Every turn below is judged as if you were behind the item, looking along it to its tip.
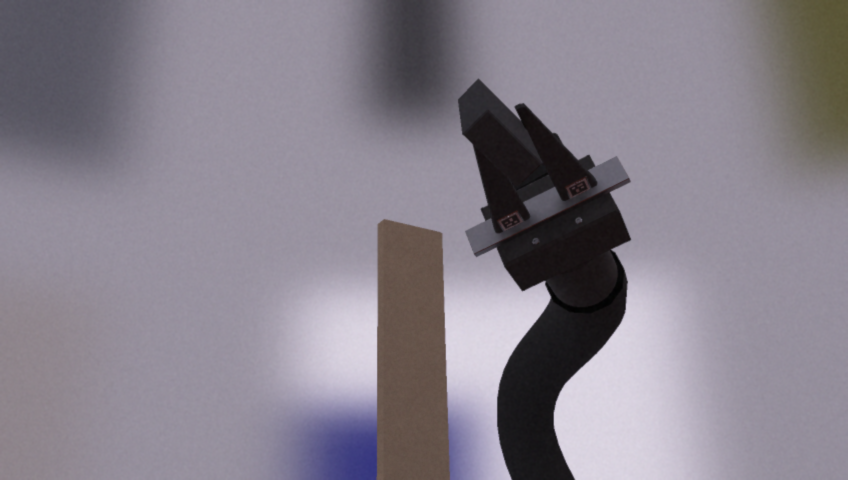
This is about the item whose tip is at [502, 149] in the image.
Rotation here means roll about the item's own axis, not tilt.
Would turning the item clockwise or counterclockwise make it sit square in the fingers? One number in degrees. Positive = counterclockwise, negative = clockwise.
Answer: 17.7
